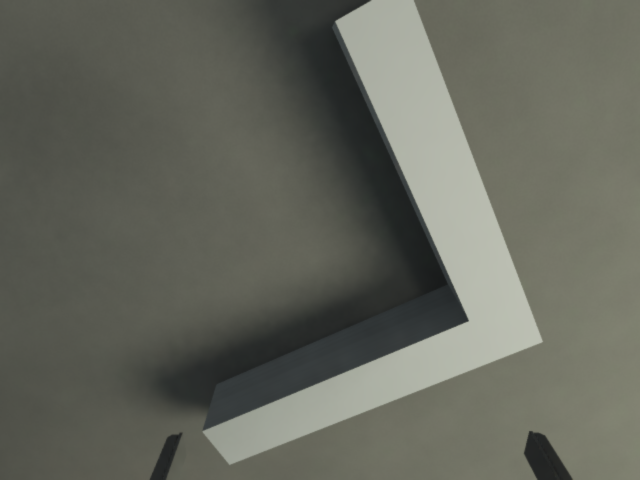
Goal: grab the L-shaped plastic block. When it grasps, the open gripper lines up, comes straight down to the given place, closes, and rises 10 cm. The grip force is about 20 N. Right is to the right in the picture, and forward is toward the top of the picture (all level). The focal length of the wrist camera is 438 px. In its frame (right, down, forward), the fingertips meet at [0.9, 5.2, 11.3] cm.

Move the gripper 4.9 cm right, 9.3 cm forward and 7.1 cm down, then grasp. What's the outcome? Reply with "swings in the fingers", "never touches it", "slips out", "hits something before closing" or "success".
hits something before closing

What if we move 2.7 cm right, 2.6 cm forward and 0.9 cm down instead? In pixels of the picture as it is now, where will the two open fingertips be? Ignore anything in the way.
[289, 337] and [636, 336]

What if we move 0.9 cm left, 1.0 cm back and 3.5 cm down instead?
[191, 381] and [449, 380]

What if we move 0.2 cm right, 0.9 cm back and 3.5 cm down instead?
[222, 380] and [481, 379]
